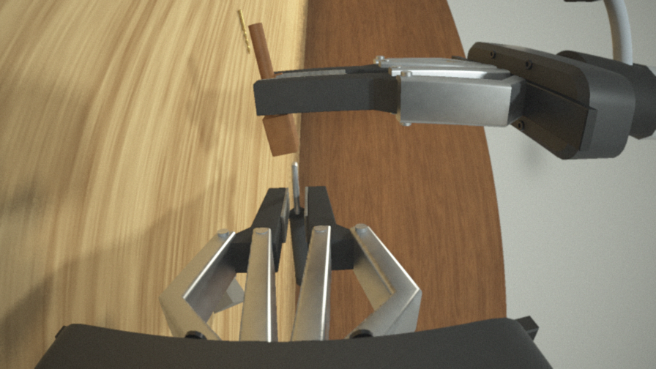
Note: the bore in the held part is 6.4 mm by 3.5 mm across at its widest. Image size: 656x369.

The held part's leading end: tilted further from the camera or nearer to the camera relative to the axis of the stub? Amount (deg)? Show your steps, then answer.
If it were straight, the held part would be seen about 68° from end-on
It's seen about 70° from end-on
Its back end leans 70 - 68 = 2° further from the camera, so its leading end points nearer to the camera
Answer: 2° nearer
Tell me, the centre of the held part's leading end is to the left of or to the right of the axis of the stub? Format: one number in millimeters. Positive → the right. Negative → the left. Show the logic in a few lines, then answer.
Leading end at (286, 148), stub at (293, 163)
Gap along the axis ≈ 8.2 mm
Pushed straight on, it lands at (287, 164)
Its miss has a component of 6.4 px to the left
Scale that way ≈ 2.05 px/mm
Offset = 6.4 / 2.05 = 3.1 mm
Answer: -3.1
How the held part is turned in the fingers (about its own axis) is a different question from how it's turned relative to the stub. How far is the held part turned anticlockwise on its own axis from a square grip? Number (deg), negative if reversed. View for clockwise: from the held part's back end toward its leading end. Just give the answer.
-1
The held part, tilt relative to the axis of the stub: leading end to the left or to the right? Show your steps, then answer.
Leading end at (286, 148)
50 mm back along its center line: (259, 45)
If it were straight, that would be at (279, 42)
The difference has a component of 19.9 px to the left
At about 2.32 px/mm, that's 19.9 / 2.32 = 8.6 mm
Its back end leans asin(8.6 / 50) = 10° that way, so its leading end points to the right
Answer: right
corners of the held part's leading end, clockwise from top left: (276, 145), (299, 141), (297, 152), (272, 157)
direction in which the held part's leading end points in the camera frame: [0.19, 0.87, 0.46]
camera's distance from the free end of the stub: 15.8 cm
